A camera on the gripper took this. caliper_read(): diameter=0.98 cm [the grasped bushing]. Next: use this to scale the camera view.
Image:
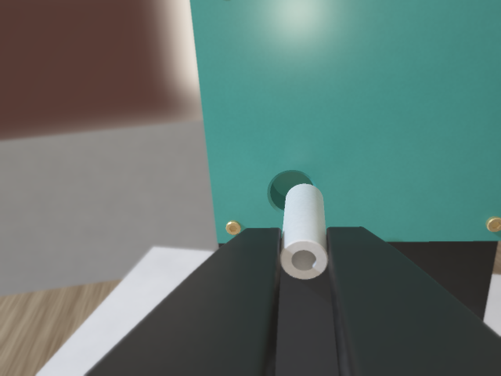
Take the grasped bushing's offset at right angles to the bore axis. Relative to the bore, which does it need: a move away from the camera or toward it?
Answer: away
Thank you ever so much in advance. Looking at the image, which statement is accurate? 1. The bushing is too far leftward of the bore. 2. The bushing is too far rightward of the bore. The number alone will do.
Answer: 2
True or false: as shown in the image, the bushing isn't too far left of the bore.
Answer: True
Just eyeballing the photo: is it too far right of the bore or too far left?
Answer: It's too far right.
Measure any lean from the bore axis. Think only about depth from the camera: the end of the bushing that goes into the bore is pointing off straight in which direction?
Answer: Toward the camera
